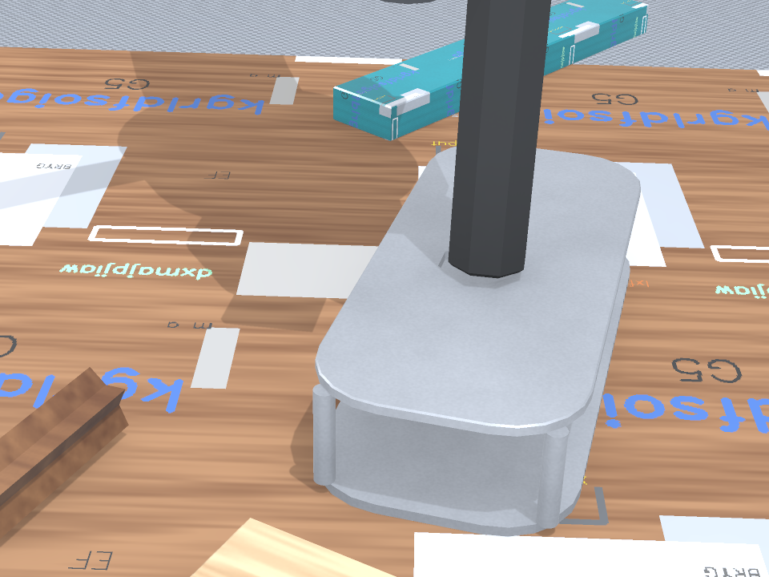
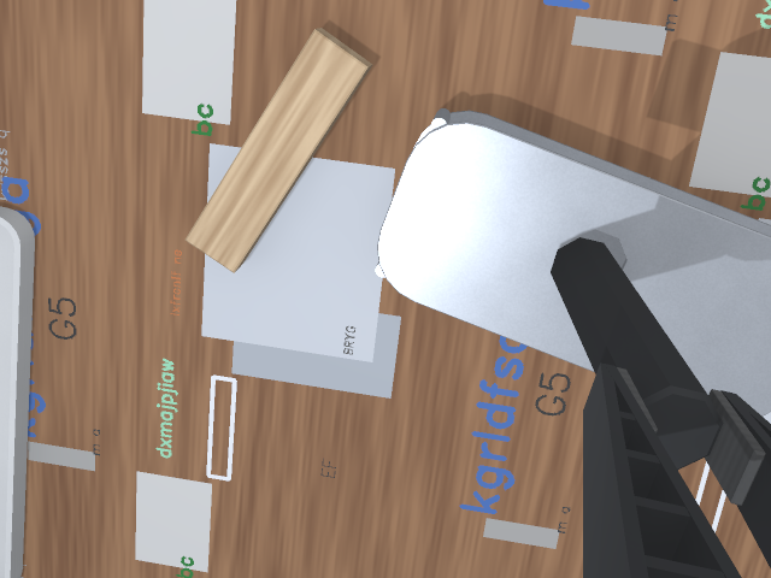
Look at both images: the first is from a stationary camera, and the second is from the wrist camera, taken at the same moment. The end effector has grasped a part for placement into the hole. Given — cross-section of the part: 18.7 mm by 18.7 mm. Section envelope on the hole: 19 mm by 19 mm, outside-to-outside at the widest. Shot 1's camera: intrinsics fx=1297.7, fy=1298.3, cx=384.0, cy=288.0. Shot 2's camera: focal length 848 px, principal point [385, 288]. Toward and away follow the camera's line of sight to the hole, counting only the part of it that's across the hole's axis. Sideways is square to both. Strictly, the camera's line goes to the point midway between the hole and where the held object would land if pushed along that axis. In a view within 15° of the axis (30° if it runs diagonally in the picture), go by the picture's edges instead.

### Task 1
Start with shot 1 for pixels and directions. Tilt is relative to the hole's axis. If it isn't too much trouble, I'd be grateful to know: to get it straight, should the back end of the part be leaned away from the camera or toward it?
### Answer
Toward
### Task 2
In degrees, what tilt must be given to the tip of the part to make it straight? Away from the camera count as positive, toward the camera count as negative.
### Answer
+5.5°
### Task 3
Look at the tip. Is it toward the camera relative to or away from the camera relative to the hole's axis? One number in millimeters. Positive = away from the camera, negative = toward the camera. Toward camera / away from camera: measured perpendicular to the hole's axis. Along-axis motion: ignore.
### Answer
-3.6
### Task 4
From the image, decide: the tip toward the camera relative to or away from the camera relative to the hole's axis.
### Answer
Toward
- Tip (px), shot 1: [486, 263]
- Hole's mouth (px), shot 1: [478, 264]
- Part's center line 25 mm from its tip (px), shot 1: [494, 168]
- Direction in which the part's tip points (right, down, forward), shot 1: [-0.05, 0.91, 0.42]
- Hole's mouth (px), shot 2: [594, 260]
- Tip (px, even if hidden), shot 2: [581, 266]
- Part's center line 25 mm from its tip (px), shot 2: [597, 295]
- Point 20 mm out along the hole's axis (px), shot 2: [601, 280]
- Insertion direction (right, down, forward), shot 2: [0.12, -0.32, 0.94]
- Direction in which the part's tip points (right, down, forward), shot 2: [0.03, -0.36, 0.93]
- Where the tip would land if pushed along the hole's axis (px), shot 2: [581, 264]
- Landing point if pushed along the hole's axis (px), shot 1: [486, 271]
